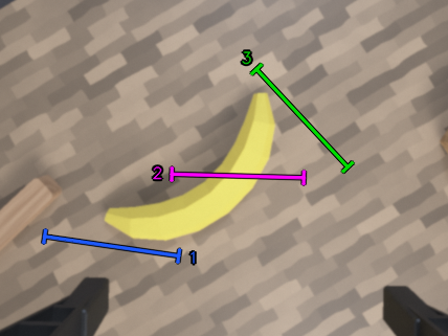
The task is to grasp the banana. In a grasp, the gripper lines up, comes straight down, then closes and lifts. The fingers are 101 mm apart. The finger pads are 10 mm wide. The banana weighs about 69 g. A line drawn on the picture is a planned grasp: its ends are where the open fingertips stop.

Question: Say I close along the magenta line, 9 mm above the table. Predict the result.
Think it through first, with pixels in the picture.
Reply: Open fingertips: (171, 174) and (303, 177)
Way in: clear.
The fingers overlap it by 16 mm from their tips.
Width at the pads: 37 mm
Once gripped, the pads press on it head-on.
Weight: about 69 g
Center of mass: (208, 186), 22 mm horizontally from the middle of where it's gripped
The pads can hold that.
Answer: It's held firmly, and lifts cleanly.
